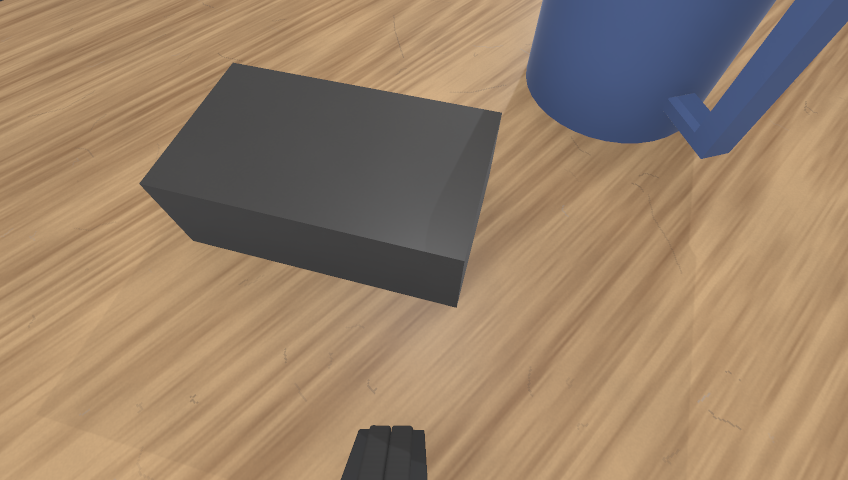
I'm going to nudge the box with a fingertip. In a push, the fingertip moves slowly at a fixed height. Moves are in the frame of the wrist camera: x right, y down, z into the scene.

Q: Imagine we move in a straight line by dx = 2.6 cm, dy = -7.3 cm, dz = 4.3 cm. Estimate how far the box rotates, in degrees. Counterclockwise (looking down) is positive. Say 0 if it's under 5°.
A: 32
